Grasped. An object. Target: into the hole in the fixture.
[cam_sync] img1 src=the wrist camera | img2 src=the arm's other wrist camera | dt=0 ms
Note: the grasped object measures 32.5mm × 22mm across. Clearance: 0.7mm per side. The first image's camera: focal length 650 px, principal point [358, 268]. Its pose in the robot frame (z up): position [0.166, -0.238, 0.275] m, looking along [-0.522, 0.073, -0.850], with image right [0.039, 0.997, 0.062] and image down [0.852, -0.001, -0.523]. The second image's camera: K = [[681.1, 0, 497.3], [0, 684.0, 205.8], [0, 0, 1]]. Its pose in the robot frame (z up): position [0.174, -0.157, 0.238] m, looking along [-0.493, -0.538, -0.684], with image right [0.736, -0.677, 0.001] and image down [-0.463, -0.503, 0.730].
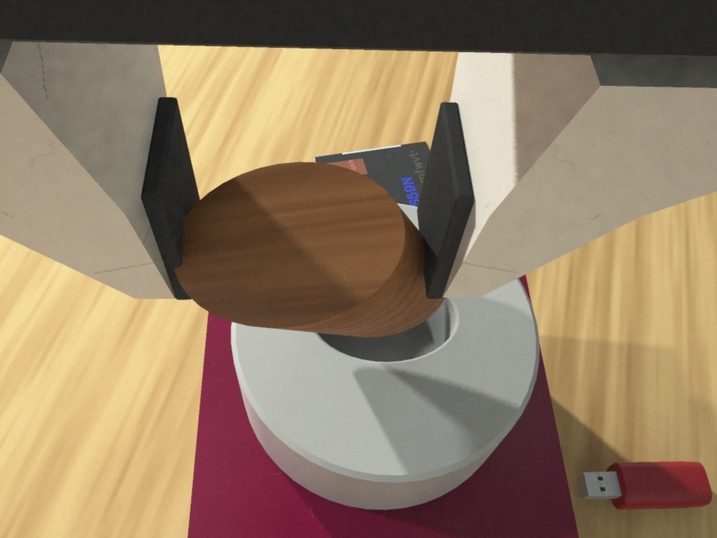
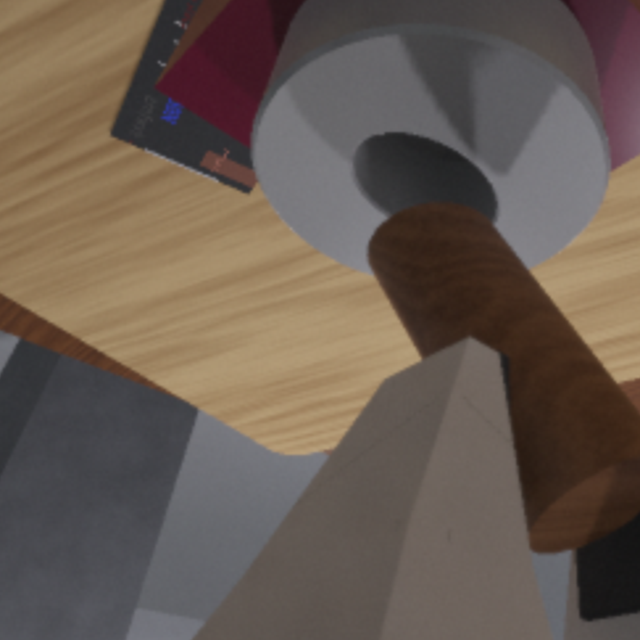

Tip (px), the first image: [373, 285]
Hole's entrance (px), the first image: [384, 314]
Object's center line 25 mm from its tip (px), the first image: [343, 271]
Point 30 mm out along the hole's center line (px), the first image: [399, 242]
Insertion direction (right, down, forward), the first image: [-0.06, 0.52, 0.85]
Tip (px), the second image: [437, 251]
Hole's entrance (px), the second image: [427, 189]
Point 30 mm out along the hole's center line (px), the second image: [415, 313]
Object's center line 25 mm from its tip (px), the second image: [502, 347]
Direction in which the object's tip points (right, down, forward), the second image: [-0.49, -0.61, 0.62]
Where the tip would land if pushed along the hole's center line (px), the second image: [441, 198]
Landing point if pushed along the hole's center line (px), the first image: [368, 315]
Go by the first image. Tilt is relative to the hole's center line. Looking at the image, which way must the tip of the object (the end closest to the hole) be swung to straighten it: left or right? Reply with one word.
left
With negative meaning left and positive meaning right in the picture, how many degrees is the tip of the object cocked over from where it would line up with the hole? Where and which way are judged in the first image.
12°
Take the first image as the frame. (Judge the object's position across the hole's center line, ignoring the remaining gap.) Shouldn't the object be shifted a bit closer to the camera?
No
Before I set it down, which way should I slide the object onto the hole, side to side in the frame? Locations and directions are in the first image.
Right
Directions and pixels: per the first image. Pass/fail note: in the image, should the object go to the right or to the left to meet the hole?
To the right
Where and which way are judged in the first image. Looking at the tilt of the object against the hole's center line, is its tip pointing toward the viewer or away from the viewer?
Away
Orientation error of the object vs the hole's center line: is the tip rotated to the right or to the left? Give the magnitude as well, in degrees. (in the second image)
29° left
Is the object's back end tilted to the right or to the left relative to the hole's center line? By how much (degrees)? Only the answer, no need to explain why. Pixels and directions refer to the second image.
29° right
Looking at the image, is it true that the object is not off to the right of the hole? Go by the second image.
No
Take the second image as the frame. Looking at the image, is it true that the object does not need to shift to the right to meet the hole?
Yes
